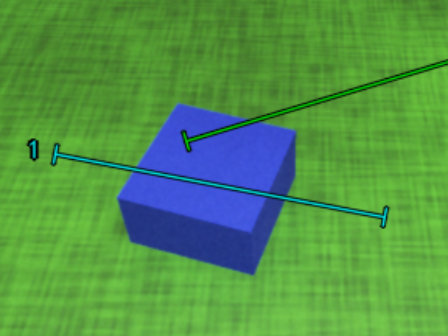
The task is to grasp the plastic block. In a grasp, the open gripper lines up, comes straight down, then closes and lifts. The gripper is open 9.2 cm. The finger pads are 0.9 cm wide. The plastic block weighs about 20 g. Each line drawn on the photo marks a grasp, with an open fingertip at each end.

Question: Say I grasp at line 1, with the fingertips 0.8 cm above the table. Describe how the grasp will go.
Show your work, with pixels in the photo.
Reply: Open fingertips: (55, 154) and (384, 217)
Way in: clear.
The fingers overlap it by 1.0 cm from their tips.
Width at the pads: 3.4 cm
Once gripped, the pads press on it head-on.
Weight: about 20 g
Center of mass: (214, 185), 0.1 cm horizontally from the middle of where it's gripped
The pads can hold that.
Answer: It's held firmly, and lifts cleanly.
